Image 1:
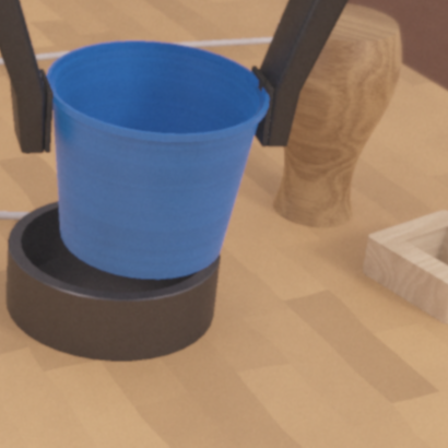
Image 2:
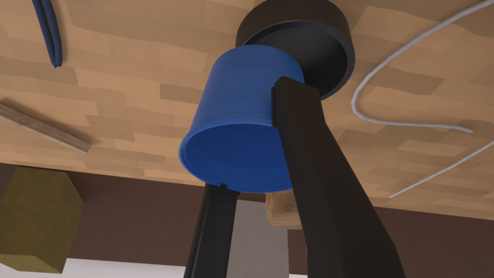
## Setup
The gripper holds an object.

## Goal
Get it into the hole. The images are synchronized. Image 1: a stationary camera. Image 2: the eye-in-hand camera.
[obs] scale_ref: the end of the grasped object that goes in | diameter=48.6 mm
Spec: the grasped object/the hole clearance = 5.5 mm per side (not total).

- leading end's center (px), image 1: [141, 234]
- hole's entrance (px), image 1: [114, 244]
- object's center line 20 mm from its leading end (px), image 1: [147, 176]
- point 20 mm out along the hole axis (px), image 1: [118, 188]
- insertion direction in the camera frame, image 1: [-0.06, 0.89, 0.45]
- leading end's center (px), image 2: [256, 81]
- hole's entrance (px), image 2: [293, 71]
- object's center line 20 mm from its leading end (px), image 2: [254, 111]
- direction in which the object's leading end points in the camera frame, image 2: [0.07, -0.84, 0.54]
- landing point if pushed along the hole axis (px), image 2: [256, 60]
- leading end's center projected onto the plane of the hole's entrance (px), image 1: [137, 279]

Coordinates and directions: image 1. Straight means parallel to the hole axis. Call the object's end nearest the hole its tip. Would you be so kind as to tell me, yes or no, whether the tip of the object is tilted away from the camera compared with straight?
Yes

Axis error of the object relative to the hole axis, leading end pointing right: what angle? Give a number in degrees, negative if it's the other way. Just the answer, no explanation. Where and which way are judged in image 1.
-1.2

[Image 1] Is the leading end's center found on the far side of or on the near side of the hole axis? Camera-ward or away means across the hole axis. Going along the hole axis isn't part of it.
near side

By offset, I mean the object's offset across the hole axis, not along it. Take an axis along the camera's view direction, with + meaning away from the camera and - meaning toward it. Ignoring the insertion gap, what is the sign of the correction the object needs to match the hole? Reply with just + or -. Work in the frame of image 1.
+
